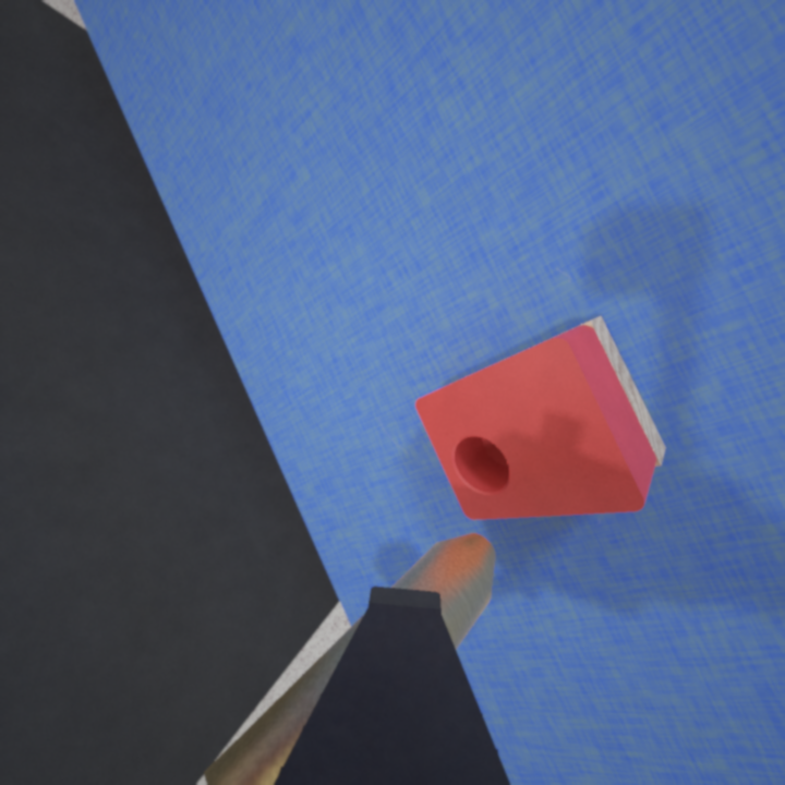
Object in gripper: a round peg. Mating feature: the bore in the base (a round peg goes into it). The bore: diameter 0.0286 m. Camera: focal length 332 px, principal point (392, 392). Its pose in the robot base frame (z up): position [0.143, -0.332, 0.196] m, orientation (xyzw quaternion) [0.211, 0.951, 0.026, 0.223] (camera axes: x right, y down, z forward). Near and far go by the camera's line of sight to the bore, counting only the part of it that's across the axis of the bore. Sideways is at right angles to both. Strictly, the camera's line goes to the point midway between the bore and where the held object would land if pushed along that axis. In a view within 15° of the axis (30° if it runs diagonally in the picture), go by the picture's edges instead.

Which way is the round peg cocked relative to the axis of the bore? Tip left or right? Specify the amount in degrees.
1° right

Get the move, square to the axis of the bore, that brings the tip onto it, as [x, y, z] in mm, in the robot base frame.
[0.9, -26.9, -0.3]

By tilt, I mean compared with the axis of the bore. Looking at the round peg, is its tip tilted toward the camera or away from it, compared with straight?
toward

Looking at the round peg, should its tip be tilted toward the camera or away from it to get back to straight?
away

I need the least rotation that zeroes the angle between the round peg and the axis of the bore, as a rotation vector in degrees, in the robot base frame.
[1, -2, 0]

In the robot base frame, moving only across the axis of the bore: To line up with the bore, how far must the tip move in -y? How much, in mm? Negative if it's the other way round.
+27

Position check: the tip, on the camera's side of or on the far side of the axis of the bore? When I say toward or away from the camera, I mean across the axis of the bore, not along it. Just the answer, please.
far side

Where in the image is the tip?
(480, 548)

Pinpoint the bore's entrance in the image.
(479, 465)

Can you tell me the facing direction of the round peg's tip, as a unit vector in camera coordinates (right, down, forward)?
[0.69, -0.29, 0.67]

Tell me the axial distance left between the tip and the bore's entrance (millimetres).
24

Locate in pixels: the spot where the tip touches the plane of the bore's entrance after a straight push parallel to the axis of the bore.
(505, 518)

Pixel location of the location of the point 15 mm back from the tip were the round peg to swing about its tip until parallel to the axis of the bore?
(462, 571)

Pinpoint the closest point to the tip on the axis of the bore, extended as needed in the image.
(452, 489)
